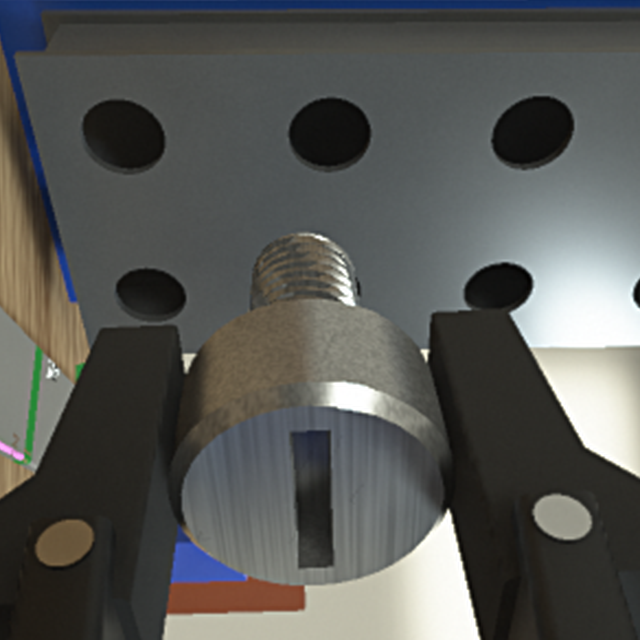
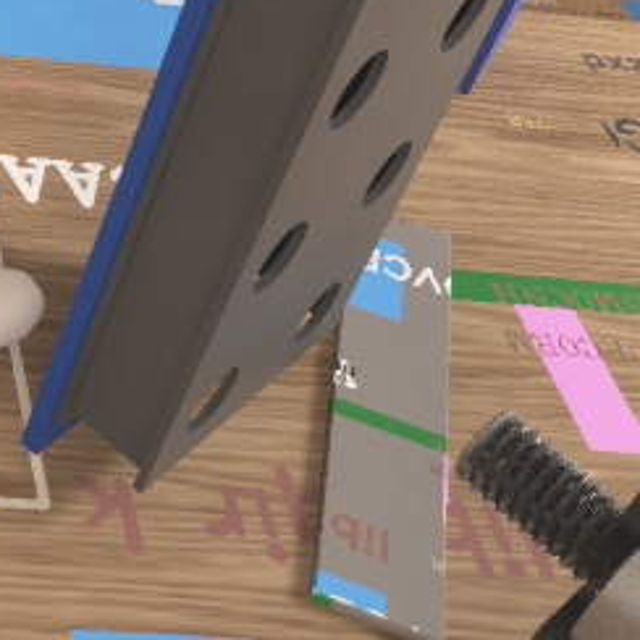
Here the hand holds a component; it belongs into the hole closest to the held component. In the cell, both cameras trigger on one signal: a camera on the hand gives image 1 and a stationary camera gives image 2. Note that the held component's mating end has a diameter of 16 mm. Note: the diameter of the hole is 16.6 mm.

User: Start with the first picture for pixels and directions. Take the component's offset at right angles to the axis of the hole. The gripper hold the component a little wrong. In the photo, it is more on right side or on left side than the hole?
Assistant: Left side

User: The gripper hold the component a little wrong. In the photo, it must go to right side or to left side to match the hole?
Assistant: Right side

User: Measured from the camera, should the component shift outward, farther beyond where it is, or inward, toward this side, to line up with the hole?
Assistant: Outward

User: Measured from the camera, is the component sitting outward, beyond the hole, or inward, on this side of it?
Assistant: Inward

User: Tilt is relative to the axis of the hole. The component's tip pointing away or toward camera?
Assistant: away

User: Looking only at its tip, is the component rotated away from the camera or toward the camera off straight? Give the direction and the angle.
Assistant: Away from the camera, 7°

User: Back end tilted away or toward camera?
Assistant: toward
